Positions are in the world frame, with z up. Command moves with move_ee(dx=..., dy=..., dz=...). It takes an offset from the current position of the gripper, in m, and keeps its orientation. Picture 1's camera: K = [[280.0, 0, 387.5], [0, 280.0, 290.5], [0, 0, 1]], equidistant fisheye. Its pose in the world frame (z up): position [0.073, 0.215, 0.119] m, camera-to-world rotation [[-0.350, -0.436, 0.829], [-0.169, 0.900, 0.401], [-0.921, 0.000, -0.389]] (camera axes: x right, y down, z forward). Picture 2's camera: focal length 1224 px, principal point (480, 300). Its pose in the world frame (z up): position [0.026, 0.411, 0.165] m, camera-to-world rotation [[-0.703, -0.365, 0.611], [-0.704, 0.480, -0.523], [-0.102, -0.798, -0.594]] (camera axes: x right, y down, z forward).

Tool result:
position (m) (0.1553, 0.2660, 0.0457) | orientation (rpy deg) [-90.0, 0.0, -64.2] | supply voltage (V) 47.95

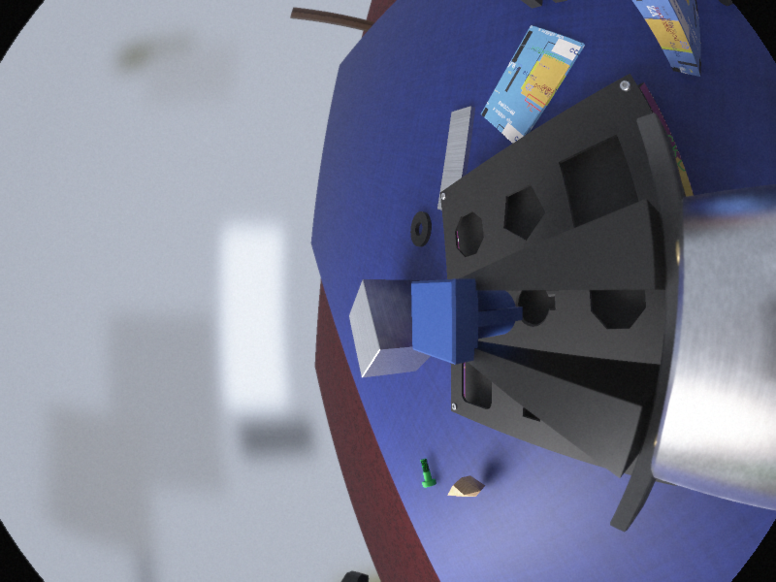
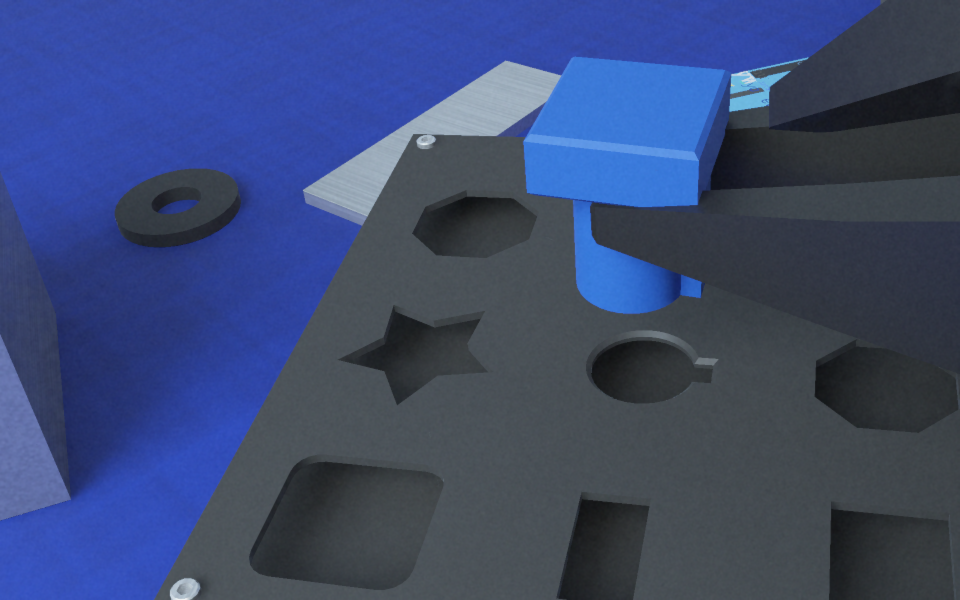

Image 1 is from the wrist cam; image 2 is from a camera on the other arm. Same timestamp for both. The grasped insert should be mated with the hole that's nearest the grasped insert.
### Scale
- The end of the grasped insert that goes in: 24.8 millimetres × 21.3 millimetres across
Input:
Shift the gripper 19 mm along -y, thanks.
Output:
move_ee(dx=0.0000, dy=-0.0190, dz=0.0000)

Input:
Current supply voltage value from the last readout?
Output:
47.95 V
